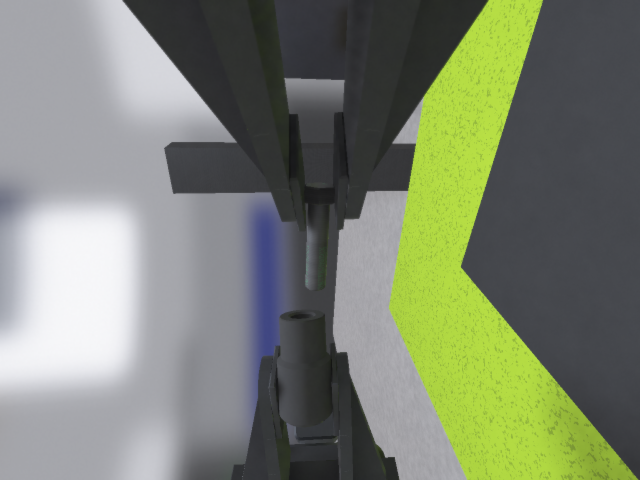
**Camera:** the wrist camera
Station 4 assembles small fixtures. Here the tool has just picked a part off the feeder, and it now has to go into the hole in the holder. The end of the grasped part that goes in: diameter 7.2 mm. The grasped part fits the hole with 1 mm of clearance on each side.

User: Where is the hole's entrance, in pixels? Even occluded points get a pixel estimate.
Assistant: [302, 314]

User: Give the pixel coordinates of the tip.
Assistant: [315, 287]

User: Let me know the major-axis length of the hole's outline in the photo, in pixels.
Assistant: 24 px

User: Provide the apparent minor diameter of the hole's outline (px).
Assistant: 6 px

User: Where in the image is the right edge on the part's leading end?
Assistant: [323, 287]

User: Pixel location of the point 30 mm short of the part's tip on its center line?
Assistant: [318, 205]

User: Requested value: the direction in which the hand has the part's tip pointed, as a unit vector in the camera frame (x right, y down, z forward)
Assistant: [-0.05, 0.94, 0.34]

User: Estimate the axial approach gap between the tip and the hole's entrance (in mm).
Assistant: 12.2 mm

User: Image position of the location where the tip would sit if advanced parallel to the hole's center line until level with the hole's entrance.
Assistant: [316, 321]

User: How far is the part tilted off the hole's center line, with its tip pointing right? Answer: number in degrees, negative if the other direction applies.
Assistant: -4

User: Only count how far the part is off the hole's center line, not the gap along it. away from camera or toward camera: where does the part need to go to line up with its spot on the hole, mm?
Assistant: away from camera, 10.0 mm

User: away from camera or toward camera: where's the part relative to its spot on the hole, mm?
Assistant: toward camera, 10.0 mm

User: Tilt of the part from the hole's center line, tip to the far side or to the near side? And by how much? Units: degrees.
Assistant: far side, 18°

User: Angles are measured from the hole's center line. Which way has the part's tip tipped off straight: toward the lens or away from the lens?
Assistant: Away from the lens, by 18°.
